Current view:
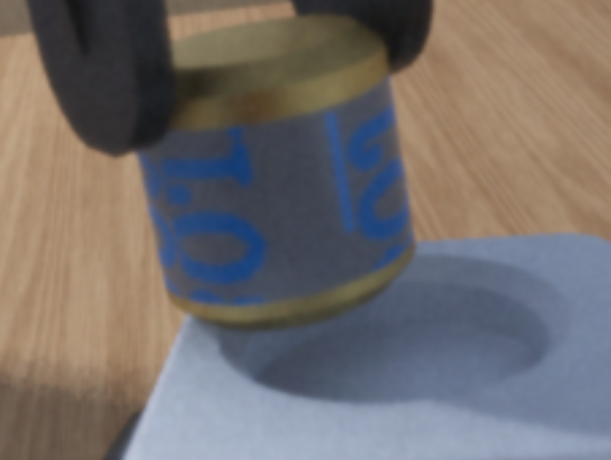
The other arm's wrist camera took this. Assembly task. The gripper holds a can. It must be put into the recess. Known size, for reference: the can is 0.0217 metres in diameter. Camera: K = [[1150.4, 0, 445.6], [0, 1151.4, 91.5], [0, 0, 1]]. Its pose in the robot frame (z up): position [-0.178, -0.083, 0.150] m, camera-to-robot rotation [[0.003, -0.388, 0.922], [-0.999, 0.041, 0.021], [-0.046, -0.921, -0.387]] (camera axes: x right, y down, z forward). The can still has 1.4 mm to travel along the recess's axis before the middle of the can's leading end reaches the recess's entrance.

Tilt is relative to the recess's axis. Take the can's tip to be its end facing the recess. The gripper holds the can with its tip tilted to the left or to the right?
The tip is tilted to the right.
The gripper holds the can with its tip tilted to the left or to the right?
The tip is tilted to the right.
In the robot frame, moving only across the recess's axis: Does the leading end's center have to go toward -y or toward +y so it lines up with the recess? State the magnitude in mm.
9 mm -y
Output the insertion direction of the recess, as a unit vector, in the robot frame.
[-0.17, 0.00, -0.99]
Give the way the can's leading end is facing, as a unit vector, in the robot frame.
[-0.15, -0.09, -0.98]
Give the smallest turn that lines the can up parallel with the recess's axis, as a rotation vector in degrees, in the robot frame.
[5, 1, -1]
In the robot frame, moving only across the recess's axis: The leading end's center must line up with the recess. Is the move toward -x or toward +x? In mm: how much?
5 mm -x
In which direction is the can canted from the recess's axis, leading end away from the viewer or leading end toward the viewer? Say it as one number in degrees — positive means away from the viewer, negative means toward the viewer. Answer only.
1
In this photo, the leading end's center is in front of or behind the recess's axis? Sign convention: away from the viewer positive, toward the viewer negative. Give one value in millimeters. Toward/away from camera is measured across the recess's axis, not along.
6
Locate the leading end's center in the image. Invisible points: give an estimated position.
(296, 284)
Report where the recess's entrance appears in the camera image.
(396, 318)
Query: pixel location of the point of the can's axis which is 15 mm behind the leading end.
(266, 120)
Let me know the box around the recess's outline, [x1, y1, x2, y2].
[242, 261, 548, 390]
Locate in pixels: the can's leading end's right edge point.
(396, 266)
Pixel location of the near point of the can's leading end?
(295, 327)
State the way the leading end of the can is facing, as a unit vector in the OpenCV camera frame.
[0.14, 0.96, 0.25]
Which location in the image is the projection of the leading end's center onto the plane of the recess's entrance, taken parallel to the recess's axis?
(297, 299)
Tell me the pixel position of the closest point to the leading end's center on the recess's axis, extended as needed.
(395, 302)
